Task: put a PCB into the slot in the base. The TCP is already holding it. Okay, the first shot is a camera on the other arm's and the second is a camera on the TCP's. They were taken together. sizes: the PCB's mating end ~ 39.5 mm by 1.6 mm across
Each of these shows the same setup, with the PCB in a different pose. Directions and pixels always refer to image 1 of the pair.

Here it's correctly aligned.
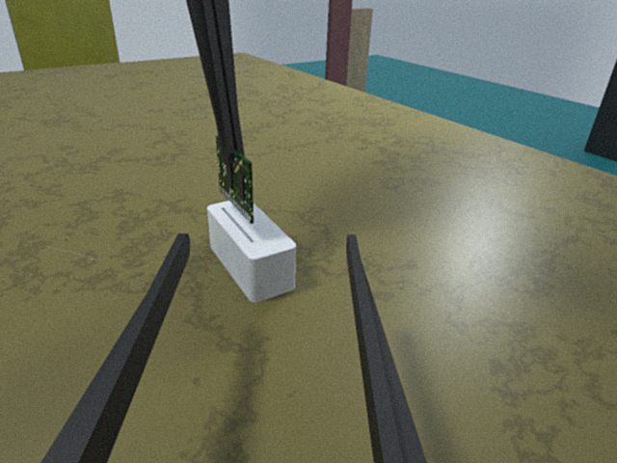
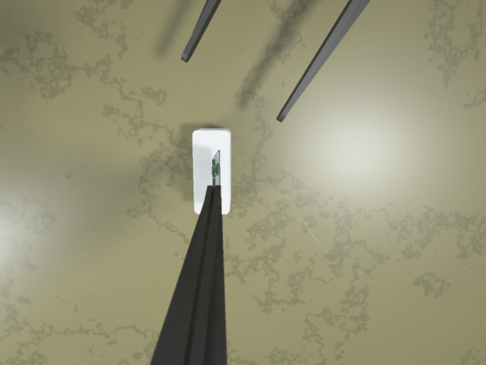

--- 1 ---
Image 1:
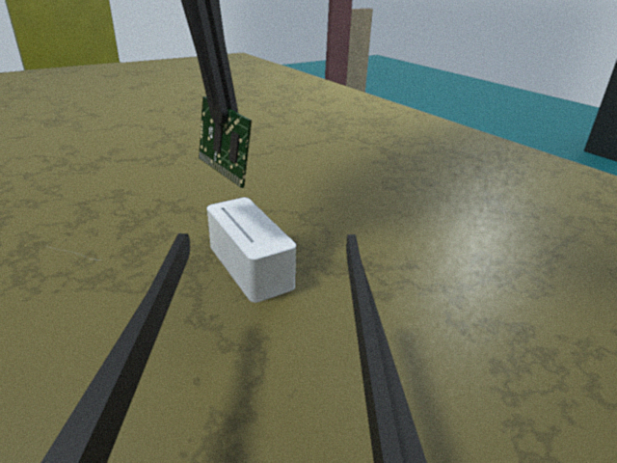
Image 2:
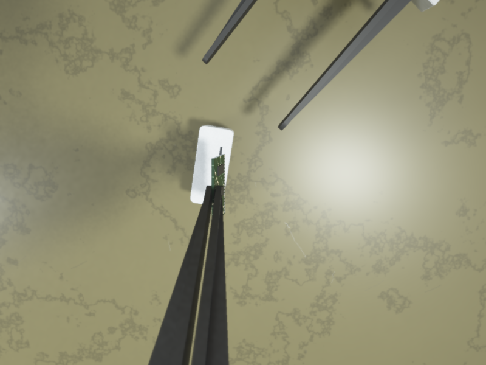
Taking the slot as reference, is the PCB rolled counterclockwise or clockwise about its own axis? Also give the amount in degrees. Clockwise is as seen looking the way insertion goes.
8.9° counterclockwise
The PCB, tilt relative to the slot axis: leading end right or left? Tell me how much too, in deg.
8.3° left
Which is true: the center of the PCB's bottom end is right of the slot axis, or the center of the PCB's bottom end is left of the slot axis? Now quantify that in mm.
6 mm left
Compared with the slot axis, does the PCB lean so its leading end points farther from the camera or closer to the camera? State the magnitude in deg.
2.7° closer
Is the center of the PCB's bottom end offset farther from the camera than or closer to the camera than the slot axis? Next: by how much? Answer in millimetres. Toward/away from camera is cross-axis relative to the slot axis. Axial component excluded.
1 mm closer
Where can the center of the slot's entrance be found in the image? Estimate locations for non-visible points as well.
[236, 223]

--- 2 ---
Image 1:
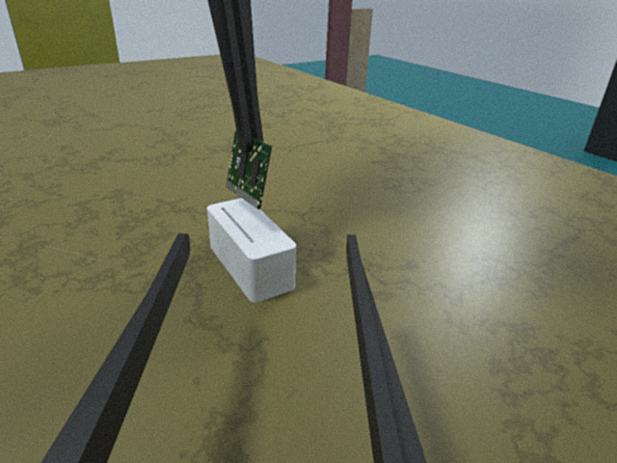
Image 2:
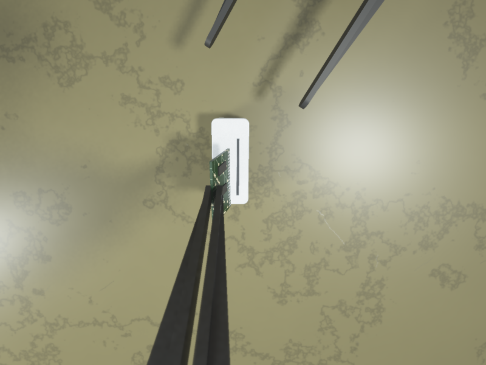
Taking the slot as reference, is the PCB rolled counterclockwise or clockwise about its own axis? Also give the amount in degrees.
0.0°
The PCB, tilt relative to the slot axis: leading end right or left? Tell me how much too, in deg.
12.1° left
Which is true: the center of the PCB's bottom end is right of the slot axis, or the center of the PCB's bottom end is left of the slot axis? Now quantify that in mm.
3 mm right
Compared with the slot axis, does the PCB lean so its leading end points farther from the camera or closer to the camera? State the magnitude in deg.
12.7° closer
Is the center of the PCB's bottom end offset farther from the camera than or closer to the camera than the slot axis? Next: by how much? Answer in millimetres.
7 mm farther
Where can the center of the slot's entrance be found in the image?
[236, 223]

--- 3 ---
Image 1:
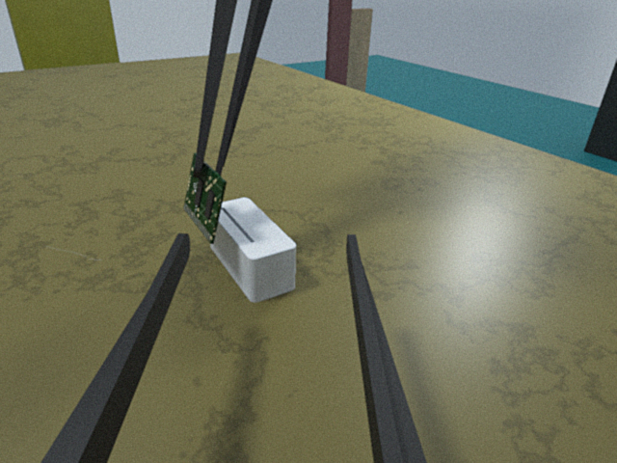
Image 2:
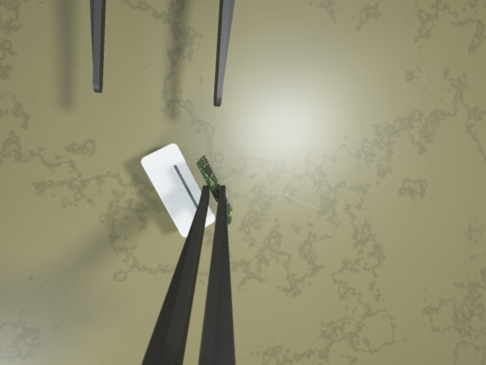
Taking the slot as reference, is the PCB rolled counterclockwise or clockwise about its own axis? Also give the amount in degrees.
0.3° counterclockwise
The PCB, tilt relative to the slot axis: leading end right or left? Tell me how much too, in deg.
14.9° left
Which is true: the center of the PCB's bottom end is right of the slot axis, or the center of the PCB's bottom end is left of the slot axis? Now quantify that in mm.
19 mm left
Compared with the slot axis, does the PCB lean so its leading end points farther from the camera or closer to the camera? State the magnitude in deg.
5.9° closer
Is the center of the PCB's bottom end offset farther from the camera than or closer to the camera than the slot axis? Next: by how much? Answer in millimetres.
4 mm closer
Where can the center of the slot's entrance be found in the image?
[236, 223]
